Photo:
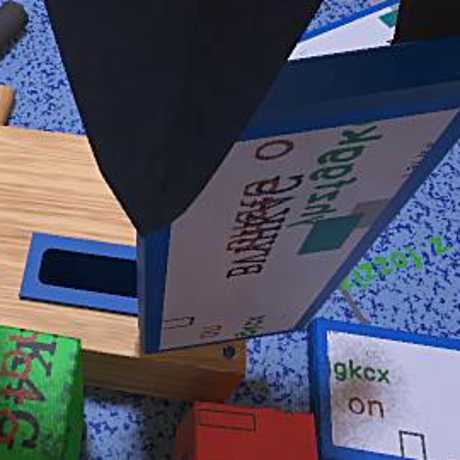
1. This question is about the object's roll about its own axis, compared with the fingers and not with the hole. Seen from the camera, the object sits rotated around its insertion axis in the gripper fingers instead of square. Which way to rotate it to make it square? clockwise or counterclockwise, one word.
counterclockwise

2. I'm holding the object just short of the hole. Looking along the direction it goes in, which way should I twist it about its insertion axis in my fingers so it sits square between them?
Counterclockwise

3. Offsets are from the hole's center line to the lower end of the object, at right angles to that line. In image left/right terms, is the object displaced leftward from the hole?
No

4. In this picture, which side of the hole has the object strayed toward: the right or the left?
It has strayed toward the right.

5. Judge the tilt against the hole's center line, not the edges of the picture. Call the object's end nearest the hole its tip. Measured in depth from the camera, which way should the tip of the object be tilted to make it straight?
Toward the camera

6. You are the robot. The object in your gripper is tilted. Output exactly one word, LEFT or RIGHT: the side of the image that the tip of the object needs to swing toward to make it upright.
LEFT

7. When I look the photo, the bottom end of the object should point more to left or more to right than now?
left

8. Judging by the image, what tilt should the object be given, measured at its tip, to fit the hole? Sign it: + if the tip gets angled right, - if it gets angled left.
-2.9°

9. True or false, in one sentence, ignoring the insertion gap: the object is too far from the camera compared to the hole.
False, it is not too far from the camera.

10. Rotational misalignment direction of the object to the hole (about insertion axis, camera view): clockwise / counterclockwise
counterclockwise
